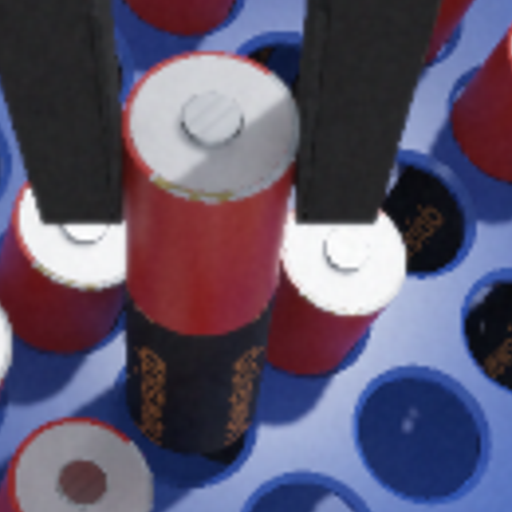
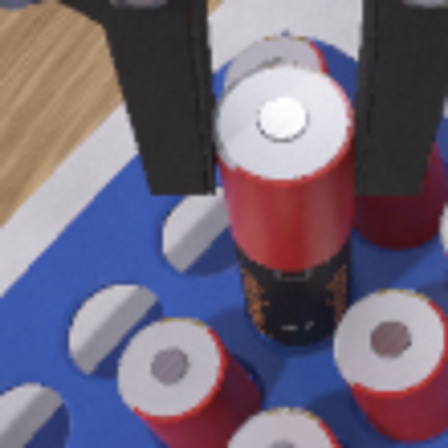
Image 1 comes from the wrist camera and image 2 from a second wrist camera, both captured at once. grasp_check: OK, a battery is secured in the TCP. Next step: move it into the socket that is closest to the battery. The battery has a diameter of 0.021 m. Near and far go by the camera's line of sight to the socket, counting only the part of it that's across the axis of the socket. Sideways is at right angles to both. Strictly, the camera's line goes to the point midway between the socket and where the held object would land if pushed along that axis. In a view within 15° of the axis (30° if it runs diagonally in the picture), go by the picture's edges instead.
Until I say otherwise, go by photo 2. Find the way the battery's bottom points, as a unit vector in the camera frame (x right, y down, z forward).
[0.04, 0.23, 0.97]
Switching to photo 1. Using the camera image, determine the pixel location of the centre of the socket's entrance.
(184, 414)
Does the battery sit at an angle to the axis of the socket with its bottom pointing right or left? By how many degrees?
right, 12.2 degrees
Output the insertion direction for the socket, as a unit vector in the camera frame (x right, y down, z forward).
[-0.25, 0.26, 0.93]
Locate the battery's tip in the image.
(191, 395)
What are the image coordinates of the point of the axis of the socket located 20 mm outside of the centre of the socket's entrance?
(216, 366)
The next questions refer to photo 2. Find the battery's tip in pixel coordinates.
(298, 296)
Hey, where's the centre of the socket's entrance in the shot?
(304, 301)
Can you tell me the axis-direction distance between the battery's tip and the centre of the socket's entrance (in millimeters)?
5.0 mm
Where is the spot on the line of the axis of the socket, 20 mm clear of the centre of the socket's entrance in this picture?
(278, 256)
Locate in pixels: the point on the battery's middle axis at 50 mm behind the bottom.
(288, 182)
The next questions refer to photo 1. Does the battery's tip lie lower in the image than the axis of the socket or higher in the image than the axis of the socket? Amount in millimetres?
higher, 1.3 mm
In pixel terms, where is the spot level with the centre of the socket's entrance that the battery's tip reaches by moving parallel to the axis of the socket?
(184, 407)
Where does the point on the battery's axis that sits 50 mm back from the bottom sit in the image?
(204, 219)
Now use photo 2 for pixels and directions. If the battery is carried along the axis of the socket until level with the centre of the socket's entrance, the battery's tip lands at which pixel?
(304, 307)
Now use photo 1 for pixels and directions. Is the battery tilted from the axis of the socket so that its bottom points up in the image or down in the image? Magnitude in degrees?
down, 4.4 degrees
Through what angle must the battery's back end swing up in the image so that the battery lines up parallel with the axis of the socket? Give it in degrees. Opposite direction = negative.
-4.4
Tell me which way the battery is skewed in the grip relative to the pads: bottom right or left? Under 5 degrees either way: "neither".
neither
